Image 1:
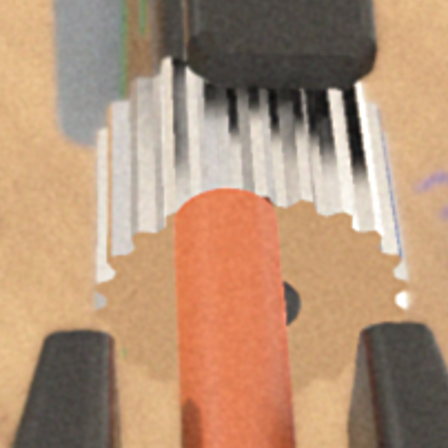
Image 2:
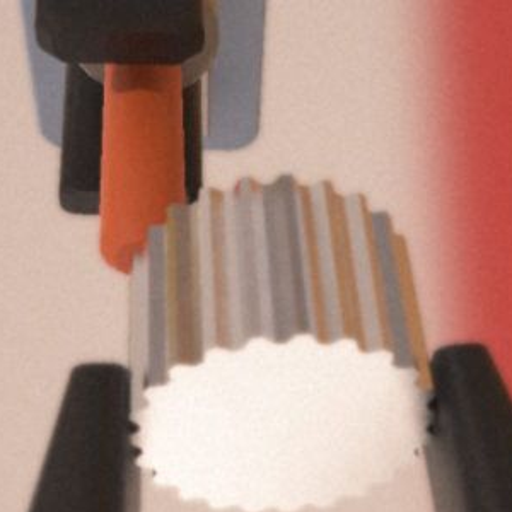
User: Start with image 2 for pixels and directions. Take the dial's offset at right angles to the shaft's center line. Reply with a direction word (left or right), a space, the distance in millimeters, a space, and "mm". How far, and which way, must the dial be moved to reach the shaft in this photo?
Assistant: left 11 mm
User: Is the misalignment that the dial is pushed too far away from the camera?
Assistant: Yes
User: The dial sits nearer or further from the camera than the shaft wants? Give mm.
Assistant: Further, 3 mm.
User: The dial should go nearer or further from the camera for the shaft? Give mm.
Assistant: Nearer, 3 mm.
